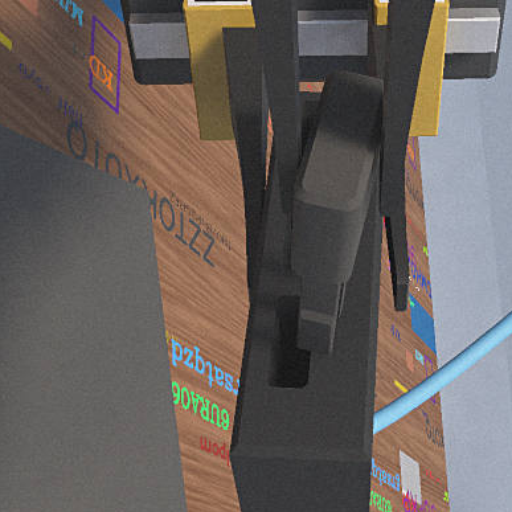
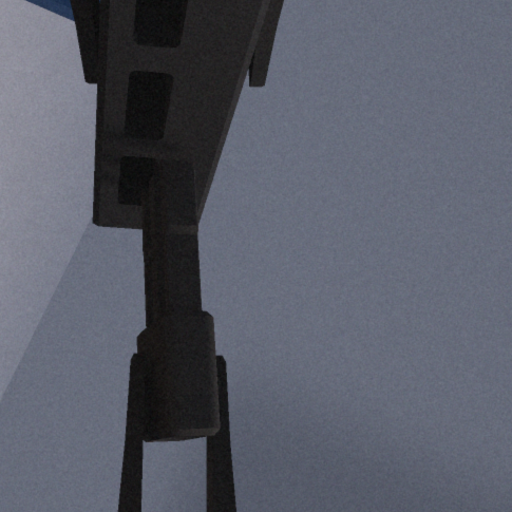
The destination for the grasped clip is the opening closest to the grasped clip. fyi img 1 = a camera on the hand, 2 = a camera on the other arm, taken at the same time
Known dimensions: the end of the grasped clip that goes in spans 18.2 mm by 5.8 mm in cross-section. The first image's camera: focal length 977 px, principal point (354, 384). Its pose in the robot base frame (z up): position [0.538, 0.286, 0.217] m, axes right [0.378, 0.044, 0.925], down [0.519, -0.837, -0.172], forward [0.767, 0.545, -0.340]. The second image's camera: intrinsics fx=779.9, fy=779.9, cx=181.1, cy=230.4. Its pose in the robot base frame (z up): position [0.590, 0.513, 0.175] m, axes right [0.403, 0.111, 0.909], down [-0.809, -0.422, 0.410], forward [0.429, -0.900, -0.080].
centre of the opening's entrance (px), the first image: (291, 340)
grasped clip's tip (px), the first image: (324, 310)
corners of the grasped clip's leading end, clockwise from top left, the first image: (317, 266), (350, 274), (330, 355), (296, 347)
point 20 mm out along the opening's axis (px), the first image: (285, 263)
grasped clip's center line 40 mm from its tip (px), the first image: (340, 164)
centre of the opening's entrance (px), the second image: (137, 182)
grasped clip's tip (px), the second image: (166, 177)
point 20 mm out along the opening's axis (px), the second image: (131, 280)
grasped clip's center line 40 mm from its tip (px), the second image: (176, 399)
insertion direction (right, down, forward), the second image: [0.02, -0.90, 0.43]
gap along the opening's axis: 1.5 mm
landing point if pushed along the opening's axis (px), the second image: (166, 170)
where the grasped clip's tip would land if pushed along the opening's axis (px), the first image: (324, 315)

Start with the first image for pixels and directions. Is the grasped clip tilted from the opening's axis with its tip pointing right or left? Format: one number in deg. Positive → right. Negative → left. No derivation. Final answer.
-4.0

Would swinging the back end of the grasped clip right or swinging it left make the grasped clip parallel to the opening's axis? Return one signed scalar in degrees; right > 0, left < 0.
-4.0

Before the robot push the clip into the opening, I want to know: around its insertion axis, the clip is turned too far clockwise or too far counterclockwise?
Too far clockwise

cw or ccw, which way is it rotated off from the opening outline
cw

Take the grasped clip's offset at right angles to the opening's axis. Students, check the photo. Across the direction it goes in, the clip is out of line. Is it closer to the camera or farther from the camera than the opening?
Farther

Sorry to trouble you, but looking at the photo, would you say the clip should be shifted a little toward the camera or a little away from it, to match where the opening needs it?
toward

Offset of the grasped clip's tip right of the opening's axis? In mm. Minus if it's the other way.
5.8

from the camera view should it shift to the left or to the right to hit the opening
to the left

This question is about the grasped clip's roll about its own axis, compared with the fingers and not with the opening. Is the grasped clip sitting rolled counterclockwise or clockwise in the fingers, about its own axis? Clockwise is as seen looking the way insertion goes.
clockwise

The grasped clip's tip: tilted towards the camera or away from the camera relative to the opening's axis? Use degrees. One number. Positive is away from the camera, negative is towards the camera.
8.3

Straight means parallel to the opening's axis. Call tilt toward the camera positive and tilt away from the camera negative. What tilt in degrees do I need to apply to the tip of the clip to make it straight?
+8.3°
